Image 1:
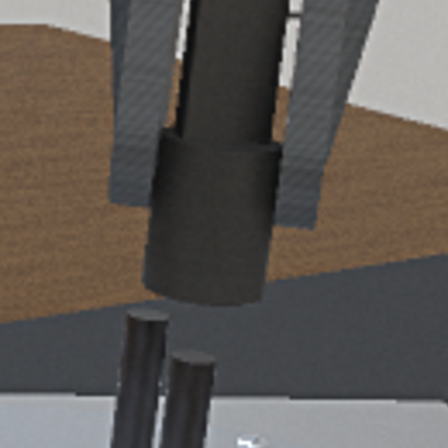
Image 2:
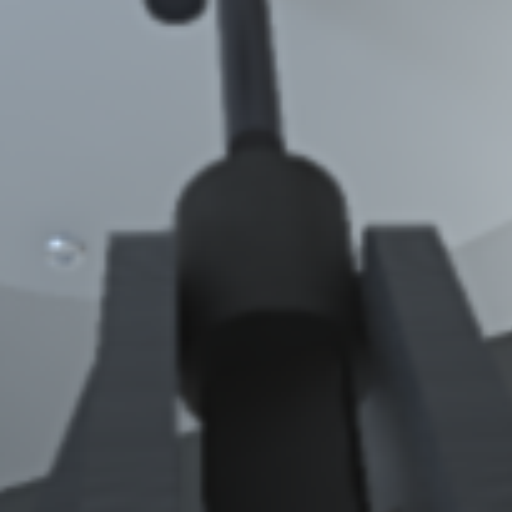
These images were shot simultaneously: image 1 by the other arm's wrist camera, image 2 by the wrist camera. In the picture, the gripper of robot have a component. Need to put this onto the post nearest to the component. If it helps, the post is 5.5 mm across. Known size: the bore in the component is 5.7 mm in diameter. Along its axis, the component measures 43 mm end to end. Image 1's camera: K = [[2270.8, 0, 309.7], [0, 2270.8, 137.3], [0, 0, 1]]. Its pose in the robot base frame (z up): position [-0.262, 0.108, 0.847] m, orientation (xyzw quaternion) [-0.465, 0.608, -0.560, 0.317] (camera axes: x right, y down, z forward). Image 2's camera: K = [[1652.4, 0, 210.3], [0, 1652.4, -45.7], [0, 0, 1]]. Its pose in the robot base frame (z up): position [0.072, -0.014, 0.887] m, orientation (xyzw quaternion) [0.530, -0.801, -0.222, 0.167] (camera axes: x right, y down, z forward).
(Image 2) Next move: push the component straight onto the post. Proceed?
Yes. It's lined up and straight, so guide it straight on.
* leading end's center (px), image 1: (202, 290)
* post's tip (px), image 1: (193, 356)
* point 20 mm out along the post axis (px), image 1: (215, 194)
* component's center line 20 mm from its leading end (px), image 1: (223, 125)
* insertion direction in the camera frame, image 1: [-0.14, 0.98, 0.17]
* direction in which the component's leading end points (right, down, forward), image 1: [-0.13, 0.98, 0.17]
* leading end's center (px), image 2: (260, 215)
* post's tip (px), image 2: (255, 152)
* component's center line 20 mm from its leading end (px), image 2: (276, 395)
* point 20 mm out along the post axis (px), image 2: (269, 314)
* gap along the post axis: 8.3 mm
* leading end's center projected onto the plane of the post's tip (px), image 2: (255, 152)
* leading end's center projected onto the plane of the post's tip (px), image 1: (193, 356)
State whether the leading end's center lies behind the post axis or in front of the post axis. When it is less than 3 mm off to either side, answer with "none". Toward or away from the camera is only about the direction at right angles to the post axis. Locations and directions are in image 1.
none
